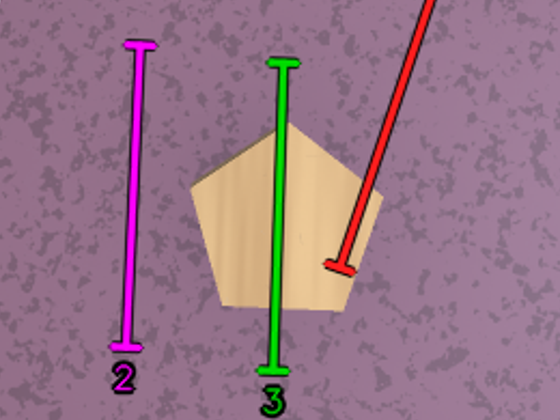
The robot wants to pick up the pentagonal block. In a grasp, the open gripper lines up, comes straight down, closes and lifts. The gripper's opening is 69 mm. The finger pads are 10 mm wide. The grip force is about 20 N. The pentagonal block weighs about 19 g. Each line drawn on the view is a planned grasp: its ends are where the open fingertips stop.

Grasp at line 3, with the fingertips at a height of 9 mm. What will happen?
It's held firmly, and lifts cleanly.
